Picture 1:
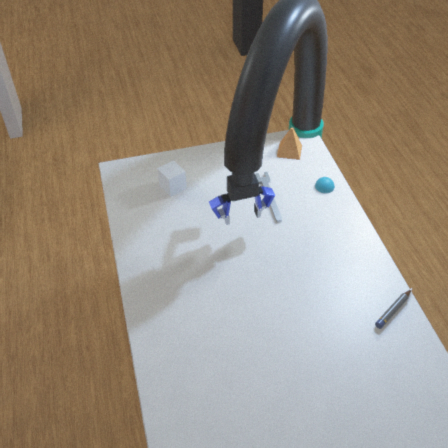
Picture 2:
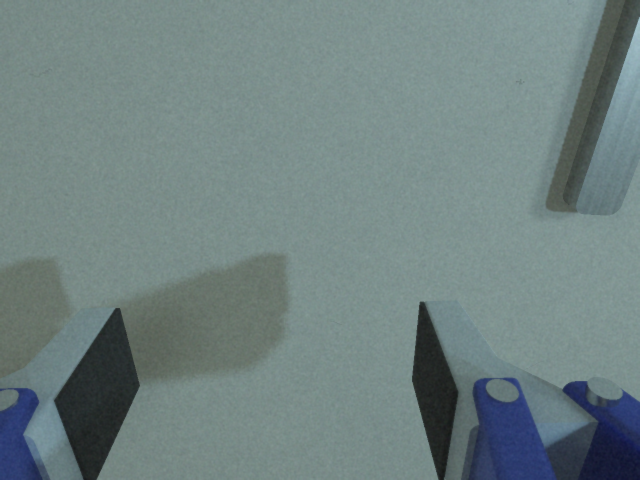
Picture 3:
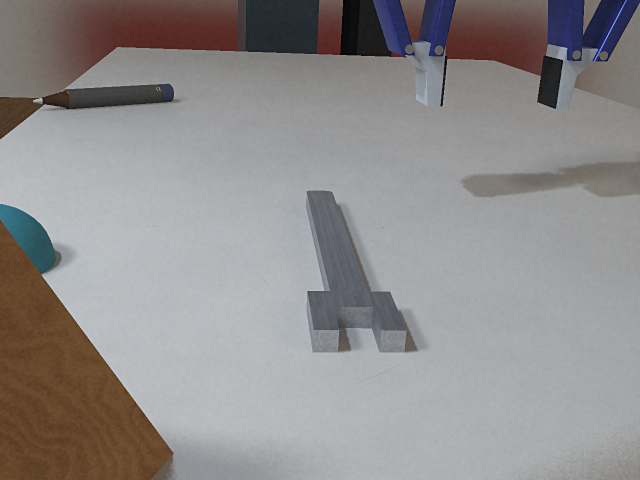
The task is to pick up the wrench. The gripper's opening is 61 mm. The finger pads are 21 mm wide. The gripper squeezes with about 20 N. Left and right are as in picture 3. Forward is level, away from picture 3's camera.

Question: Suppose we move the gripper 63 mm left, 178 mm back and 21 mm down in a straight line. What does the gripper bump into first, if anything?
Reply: Nothing
